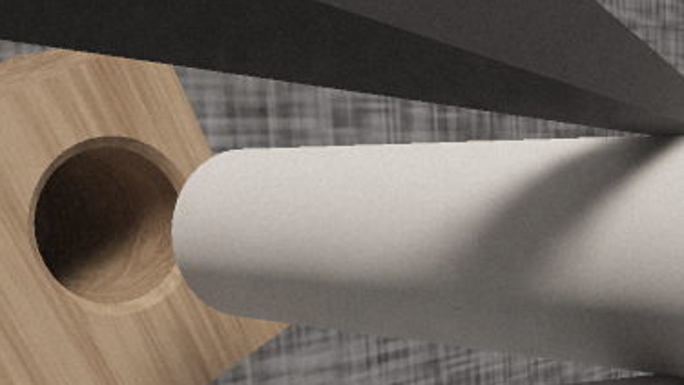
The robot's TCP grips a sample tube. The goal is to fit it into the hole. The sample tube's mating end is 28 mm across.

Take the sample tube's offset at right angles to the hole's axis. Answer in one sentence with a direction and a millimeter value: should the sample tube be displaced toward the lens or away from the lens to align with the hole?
It should be displaced 0.8 mm toward the lens.
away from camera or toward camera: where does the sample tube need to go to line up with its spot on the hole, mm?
toward camera, 0.8 mm
